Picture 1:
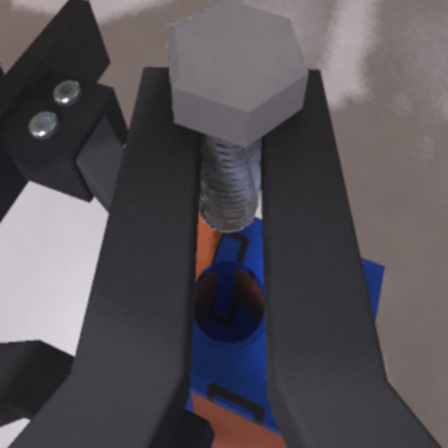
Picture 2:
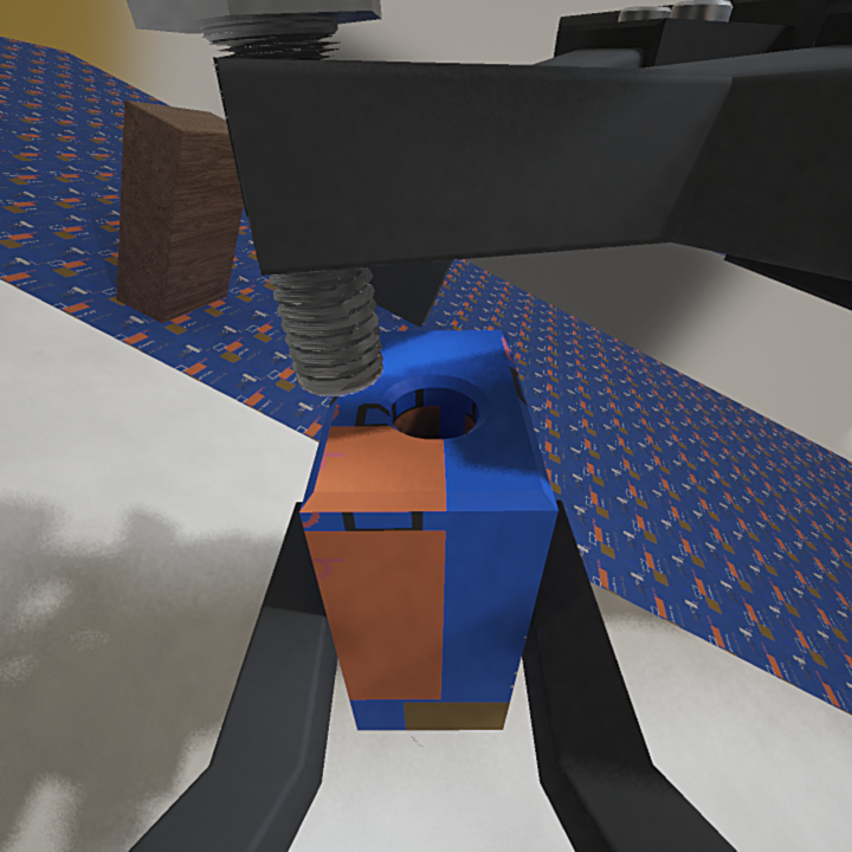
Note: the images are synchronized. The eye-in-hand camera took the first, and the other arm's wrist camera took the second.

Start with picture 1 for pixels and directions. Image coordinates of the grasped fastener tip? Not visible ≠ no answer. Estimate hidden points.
(227, 204)
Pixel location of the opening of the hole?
(228, 297)
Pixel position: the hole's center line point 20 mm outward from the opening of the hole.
(230, 229)
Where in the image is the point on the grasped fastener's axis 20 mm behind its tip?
(232, 109)
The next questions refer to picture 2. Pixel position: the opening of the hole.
(434, 404)
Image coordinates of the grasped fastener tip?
(341, 373)
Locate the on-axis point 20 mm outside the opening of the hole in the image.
(435, 193)
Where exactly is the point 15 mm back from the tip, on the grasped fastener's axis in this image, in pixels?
(304, 191)
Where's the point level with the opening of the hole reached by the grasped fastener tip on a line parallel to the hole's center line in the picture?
(348, 425)
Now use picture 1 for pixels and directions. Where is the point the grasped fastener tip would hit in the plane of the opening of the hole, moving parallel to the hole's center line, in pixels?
(227, 223)
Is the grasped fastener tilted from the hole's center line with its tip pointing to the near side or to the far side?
near side
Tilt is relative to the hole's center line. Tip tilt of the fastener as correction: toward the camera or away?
As correction, the tip should be tilted 3° away from the camera.
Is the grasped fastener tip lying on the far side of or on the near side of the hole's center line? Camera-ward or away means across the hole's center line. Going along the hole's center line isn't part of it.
far side
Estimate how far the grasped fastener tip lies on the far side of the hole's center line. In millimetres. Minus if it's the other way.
9.1
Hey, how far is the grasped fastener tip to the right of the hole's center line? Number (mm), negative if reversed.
-0.4
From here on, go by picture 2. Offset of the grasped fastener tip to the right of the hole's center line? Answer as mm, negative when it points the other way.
-8.8
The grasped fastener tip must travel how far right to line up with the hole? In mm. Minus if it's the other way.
8.8
